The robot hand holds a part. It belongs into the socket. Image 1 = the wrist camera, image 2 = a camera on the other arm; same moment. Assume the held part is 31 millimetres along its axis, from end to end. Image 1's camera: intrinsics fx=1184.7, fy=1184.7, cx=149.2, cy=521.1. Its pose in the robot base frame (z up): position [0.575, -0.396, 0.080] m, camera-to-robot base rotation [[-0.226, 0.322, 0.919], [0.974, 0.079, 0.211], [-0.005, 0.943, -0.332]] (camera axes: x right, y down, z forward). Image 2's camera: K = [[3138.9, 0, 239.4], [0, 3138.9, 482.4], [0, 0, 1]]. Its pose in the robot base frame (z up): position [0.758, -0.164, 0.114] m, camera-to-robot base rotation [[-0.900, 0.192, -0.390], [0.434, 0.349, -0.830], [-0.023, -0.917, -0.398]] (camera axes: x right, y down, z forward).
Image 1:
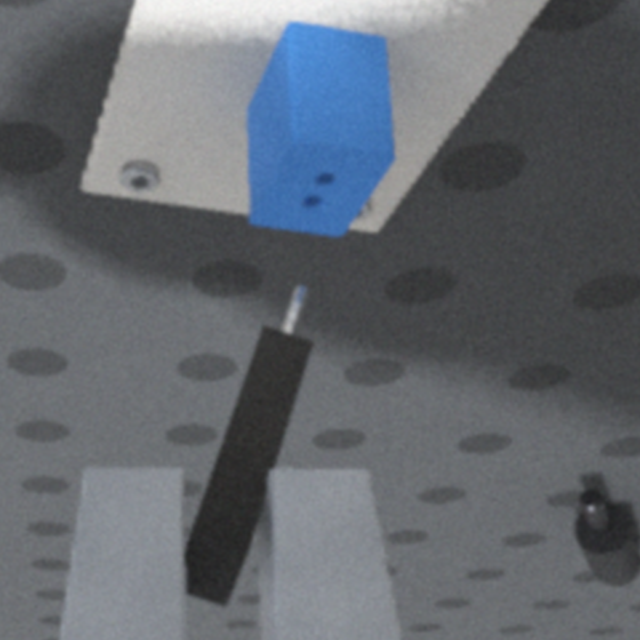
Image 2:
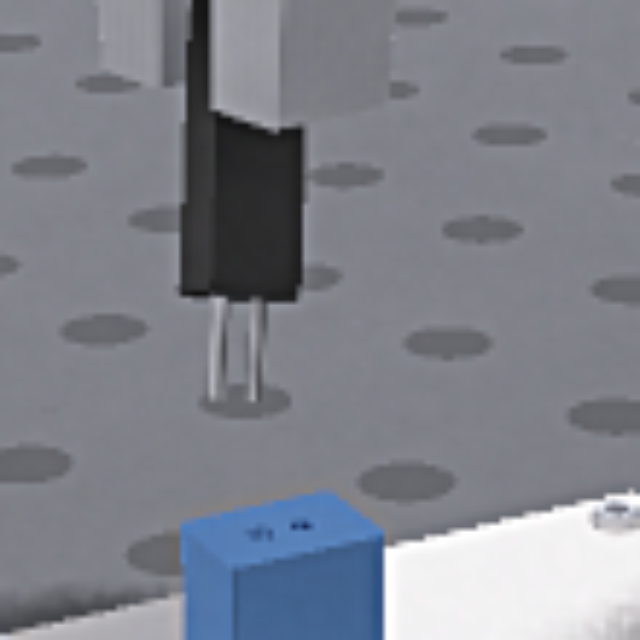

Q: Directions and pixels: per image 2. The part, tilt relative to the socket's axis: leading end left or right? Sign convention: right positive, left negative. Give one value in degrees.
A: -3

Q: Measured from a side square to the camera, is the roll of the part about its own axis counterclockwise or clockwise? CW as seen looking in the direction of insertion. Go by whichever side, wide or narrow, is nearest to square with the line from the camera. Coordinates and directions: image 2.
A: Counterclockwise

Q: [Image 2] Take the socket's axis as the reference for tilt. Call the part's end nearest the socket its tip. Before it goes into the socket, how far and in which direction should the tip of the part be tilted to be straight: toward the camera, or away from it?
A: 24° away from the camera

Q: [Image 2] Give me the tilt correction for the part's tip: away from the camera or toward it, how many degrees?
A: Away from the camera, 24°

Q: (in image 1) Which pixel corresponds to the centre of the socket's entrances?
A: [319, 191]

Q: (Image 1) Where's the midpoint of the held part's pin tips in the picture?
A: [297, 306]

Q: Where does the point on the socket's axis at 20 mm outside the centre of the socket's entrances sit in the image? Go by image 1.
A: [329, 388]

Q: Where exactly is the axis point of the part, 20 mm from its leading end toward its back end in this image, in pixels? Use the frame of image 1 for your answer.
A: [243, 466]

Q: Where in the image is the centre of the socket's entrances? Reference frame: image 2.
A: [282, 528]

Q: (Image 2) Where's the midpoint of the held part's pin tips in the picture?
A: [235, 400]

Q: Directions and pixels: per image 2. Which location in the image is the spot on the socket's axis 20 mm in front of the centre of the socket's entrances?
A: [277, 281]

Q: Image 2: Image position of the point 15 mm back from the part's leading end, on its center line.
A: [243, 200]

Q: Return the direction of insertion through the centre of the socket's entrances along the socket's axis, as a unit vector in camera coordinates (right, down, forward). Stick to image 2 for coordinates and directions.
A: [0.02, 0.92, 0.40]

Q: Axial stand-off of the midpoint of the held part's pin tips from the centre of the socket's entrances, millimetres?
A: 11 mm

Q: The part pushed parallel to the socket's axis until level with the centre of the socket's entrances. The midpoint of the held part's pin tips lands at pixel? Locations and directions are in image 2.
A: [239, 528]

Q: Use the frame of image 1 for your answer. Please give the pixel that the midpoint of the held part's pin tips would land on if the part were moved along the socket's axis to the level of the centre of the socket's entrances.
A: [292, 207]

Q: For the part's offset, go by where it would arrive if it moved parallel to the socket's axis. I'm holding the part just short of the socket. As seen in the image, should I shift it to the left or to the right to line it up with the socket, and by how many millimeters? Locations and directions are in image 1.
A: To the right, 3 mm

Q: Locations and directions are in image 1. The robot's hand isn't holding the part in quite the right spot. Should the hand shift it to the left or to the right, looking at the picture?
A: It should shift it to the right.
